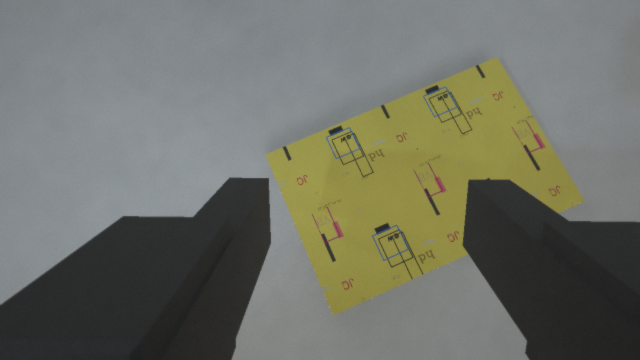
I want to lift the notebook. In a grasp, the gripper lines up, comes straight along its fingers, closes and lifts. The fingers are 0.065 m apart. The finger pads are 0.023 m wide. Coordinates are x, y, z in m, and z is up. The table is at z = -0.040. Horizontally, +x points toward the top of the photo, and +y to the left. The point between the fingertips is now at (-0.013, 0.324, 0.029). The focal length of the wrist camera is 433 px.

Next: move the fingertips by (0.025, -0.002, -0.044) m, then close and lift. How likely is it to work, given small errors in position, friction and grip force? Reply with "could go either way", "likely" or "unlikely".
unlikely
